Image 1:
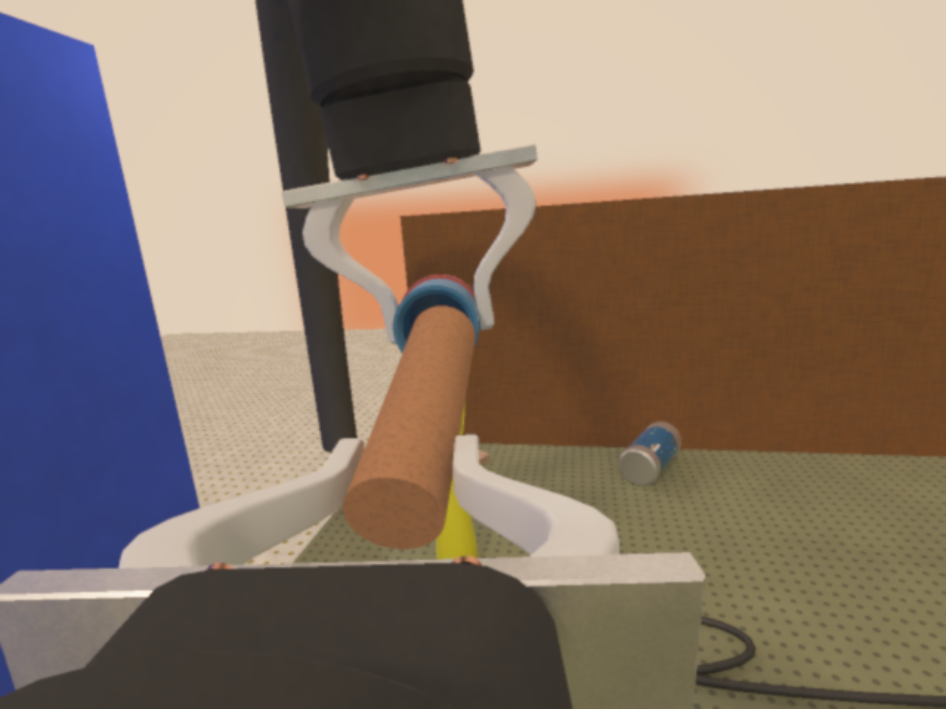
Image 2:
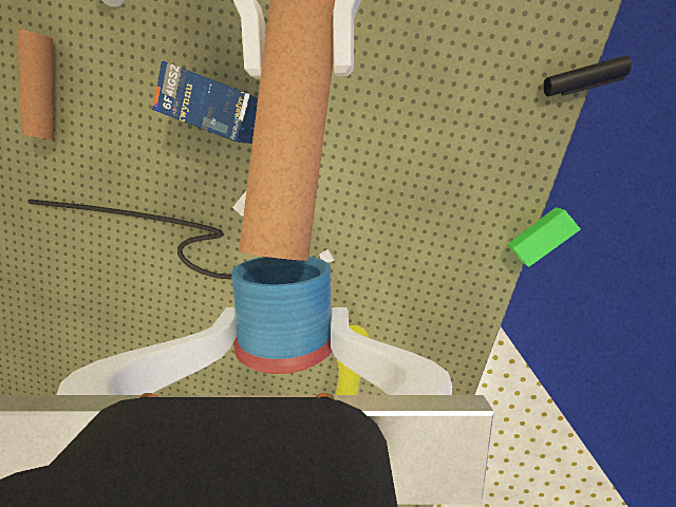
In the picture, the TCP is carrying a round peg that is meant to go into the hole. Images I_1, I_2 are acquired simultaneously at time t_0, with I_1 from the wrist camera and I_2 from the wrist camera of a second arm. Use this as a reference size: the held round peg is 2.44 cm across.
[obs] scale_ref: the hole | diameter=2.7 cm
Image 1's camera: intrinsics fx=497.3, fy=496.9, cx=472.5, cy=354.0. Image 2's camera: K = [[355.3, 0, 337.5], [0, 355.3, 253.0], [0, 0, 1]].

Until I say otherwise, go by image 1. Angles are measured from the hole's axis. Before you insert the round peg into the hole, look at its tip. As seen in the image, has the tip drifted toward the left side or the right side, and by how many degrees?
The right side, 5 degrees
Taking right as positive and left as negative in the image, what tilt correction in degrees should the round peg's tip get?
-5°
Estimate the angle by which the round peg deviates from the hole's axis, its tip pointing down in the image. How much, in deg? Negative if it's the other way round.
-17
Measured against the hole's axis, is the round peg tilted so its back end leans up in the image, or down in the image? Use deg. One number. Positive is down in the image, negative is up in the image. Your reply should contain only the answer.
+17
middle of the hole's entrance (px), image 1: (435, 328)
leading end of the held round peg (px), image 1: (443, 334)
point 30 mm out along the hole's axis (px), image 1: (429, 345)
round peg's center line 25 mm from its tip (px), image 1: (434, 369)
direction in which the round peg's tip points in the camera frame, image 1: [0.08, -0.51, 0.85]
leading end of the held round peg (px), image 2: (274, 256)
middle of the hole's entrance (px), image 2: (281, 268)
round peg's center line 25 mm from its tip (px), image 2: (282, 186)
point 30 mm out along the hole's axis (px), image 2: (277, 181)
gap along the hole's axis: 3.8 mm
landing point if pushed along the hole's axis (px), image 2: (274, 266)
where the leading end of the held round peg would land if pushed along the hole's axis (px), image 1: (444, 332)
